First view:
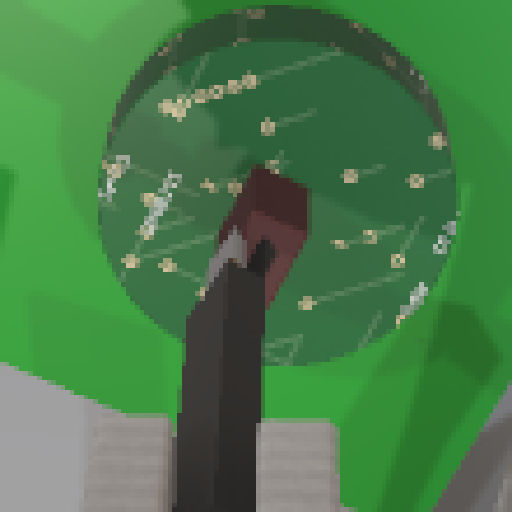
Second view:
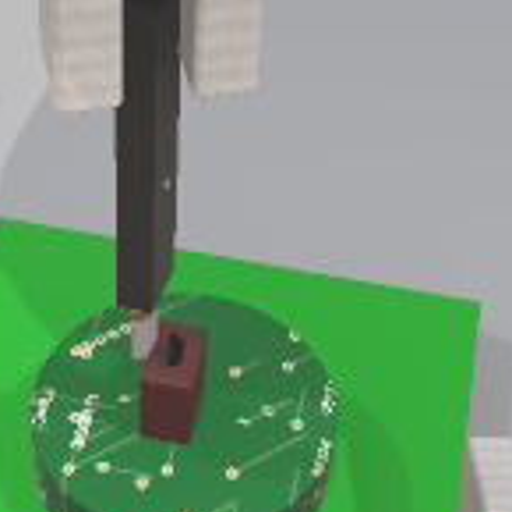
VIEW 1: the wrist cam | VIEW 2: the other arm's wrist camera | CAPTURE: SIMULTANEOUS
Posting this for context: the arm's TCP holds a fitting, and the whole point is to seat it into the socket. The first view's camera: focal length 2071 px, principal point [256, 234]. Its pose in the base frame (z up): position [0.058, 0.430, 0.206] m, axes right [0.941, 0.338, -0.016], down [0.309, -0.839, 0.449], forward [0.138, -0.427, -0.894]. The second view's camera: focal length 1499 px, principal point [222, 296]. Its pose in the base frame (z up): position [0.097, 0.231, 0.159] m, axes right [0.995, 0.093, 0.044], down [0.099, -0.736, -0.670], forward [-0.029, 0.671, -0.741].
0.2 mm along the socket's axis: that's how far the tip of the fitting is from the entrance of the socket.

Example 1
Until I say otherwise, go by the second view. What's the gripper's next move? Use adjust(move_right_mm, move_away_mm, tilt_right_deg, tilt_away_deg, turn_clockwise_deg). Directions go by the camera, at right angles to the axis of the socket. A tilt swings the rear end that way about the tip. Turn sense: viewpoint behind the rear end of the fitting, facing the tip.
adjust(3.3, -0.7, 0, 0, -7)
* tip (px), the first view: [229, 249]
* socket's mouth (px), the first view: [260, 262]
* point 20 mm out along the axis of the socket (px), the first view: [257, 366]
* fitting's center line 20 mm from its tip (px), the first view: [222, 353]
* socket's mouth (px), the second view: [174, 351]
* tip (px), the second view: [145, 345]
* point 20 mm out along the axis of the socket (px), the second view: [178, 228]
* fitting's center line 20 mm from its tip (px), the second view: [146, 222]
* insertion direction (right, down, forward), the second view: [-0.04, 0.67, 0.74]
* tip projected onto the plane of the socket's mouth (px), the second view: [145, 346]
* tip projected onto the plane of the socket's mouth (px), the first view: [229, 249]
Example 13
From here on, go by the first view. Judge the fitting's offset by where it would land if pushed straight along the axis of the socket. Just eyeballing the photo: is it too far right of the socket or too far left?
It's too far left.
